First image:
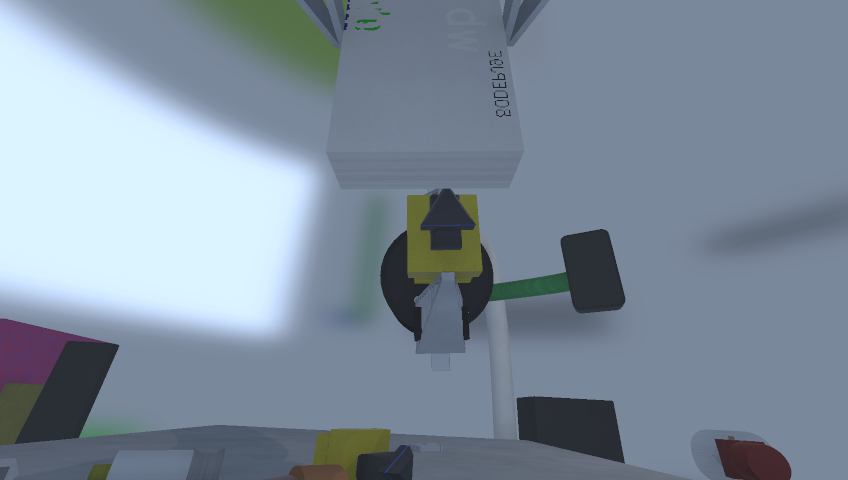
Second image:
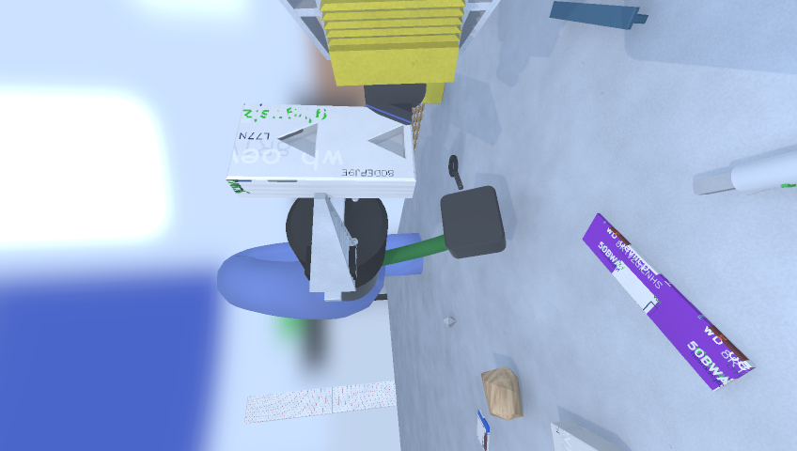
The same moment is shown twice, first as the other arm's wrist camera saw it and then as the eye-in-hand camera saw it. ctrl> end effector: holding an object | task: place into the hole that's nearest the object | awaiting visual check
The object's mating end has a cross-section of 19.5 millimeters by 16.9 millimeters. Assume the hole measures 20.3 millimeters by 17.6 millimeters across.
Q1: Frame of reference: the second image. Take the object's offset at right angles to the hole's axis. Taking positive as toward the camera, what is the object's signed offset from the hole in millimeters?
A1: +8.4 mm
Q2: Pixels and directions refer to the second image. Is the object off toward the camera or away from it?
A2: toward
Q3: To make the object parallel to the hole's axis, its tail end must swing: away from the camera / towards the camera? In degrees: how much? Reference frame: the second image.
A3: 0°
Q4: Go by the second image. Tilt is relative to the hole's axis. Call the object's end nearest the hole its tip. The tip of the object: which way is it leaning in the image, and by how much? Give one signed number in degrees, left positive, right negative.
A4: -5°
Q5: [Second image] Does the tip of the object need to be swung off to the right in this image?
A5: No.
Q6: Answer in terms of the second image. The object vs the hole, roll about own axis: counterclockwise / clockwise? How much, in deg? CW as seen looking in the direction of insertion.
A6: Clockwise, 1°
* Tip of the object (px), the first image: (448, 205)
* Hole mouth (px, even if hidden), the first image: (424, 160)
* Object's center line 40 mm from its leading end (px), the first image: (441, 242)
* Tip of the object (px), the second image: (396, 113)
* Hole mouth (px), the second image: (392, 140)
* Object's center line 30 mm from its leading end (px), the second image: (393, 38)
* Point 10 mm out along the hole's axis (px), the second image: (393, 125)
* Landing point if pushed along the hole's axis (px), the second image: (392, 154)
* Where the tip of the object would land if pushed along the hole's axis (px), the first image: (454, 159)
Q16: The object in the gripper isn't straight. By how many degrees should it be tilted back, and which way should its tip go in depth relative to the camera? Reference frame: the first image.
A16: 5°, tip away from the camera
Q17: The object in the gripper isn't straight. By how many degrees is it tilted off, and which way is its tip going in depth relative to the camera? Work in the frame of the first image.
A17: 5°, tip toward the camera
